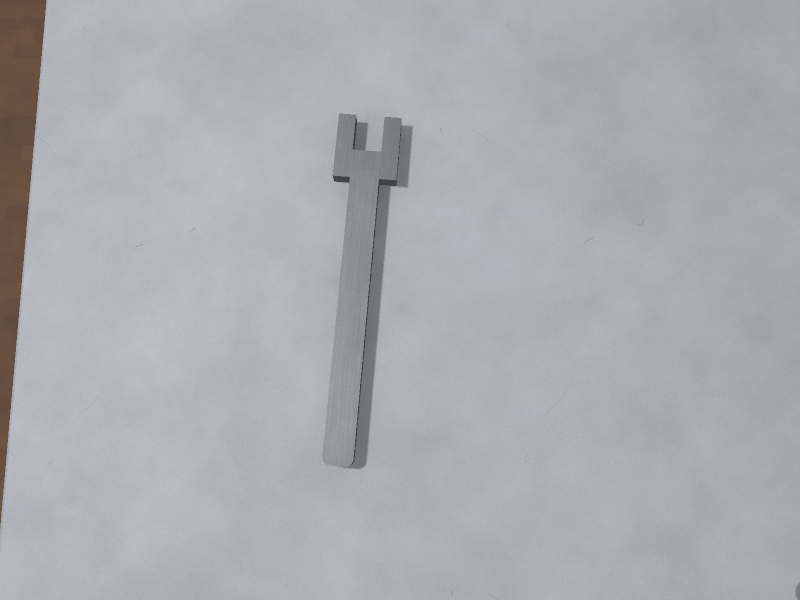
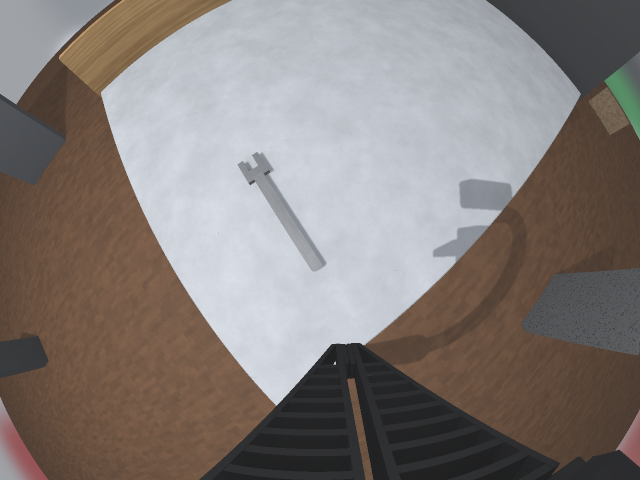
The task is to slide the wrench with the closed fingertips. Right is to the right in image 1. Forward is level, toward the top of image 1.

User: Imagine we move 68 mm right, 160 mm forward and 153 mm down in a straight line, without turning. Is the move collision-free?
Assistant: Yes
